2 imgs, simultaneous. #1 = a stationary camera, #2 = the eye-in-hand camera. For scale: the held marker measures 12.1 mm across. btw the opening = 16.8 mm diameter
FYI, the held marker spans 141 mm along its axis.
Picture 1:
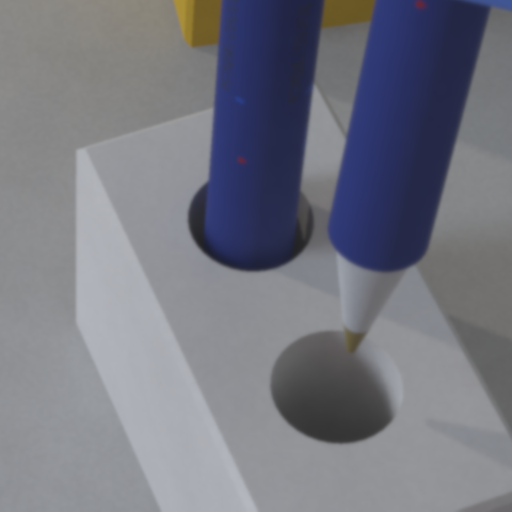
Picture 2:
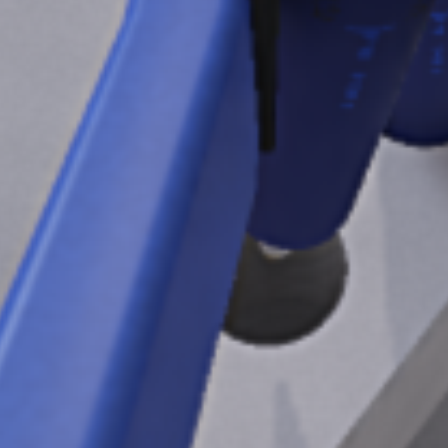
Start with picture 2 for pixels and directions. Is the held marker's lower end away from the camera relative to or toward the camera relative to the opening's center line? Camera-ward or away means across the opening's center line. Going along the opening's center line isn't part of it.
Toward
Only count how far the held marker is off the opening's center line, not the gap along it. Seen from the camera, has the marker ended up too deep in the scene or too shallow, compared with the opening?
Too shallow
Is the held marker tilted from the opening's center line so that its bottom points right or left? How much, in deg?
Left, 8°
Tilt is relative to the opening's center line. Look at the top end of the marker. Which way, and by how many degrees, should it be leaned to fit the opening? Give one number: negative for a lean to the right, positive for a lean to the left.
+8°
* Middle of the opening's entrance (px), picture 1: (336, 386)
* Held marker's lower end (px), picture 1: (351, 349)
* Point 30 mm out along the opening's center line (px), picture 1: (358, 253)
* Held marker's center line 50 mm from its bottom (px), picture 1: (419, 61)
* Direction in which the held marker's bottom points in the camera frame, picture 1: [-0.05, 0.66, 0.75]
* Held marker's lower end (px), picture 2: (272, 254)
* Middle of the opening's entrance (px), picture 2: (269, 269)
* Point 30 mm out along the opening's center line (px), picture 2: (253, 181)
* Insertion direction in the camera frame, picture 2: [-0.02, 0.43, 0.90]
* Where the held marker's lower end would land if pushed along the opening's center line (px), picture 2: (276, 276)
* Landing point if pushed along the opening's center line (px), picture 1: (345, 385)
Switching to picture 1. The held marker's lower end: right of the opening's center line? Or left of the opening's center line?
Right
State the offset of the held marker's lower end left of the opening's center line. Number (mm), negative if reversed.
-1.0
